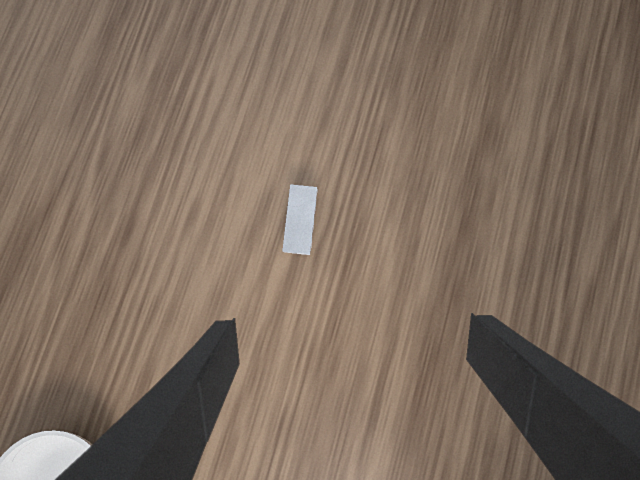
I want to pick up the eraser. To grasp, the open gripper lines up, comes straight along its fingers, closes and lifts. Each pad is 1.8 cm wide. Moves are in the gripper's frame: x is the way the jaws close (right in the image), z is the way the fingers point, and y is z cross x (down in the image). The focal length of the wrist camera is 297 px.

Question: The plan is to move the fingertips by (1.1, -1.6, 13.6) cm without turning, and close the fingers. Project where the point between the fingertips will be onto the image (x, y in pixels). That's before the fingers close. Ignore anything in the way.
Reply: (348, 221)

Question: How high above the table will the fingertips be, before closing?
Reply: 1.0 cm

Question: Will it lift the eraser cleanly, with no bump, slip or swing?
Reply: No.

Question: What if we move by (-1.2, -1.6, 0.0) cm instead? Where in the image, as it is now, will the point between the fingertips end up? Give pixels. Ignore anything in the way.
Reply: (317, 295)

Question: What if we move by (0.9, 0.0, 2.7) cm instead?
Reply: (367, 303)

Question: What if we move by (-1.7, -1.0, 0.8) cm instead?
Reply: (303, 301)

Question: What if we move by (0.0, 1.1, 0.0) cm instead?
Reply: (352, 367)

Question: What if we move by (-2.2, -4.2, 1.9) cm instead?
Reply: (287, 211)

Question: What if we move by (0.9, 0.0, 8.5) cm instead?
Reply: (351, 261)

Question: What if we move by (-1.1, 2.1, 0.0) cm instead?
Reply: (320, 392)
